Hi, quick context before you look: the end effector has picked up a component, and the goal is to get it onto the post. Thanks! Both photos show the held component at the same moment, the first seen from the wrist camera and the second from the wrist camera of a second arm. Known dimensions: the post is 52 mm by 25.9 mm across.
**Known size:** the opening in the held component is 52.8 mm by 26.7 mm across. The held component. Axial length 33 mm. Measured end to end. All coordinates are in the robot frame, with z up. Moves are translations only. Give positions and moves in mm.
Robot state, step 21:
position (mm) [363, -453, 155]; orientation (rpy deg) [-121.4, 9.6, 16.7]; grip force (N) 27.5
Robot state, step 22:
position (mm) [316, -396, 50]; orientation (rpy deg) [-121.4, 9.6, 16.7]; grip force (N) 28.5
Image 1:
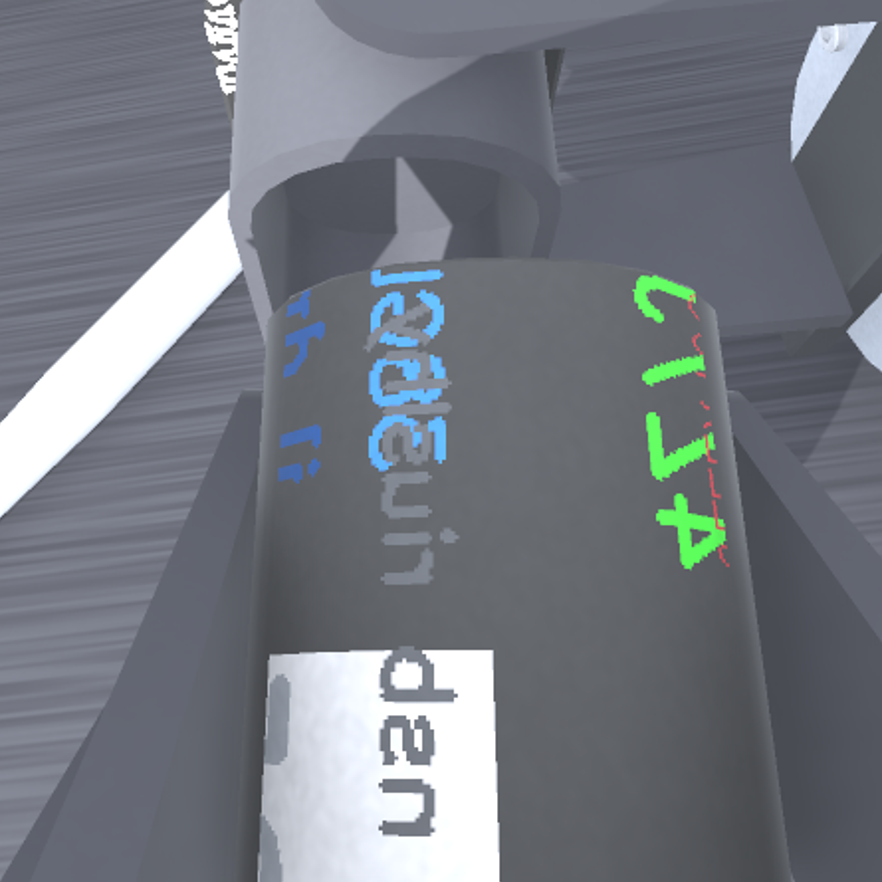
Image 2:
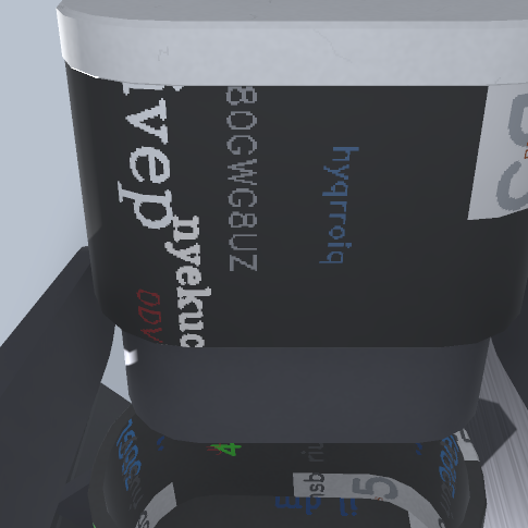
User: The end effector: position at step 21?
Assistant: [363, -453, 155]
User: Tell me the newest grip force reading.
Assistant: 28.5 N
